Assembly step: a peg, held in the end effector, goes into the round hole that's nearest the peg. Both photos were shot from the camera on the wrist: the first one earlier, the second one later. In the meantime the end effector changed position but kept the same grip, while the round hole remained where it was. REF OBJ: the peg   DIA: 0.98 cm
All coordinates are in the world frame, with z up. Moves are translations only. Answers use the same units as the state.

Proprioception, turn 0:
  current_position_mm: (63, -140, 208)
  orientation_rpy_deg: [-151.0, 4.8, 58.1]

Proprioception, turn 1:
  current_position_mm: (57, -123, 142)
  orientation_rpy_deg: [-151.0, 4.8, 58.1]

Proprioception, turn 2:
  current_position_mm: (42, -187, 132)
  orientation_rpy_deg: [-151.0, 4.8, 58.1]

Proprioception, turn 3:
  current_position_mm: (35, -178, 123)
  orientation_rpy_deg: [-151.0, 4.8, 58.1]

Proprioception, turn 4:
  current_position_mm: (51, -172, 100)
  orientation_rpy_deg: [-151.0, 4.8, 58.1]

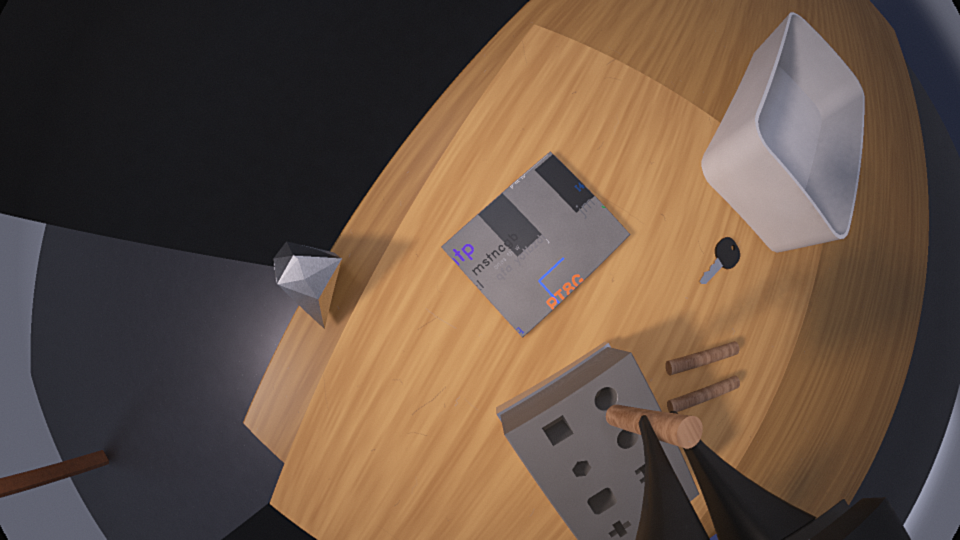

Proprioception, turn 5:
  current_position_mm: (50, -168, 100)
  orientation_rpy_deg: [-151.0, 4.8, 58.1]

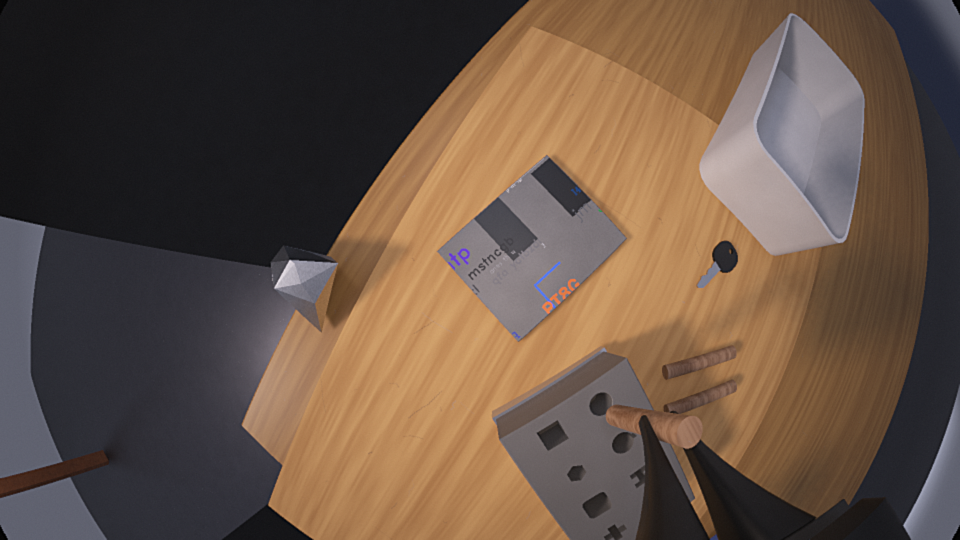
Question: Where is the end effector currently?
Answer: (50, -168, 100)
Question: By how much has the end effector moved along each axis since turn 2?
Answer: (8, 19, -32)
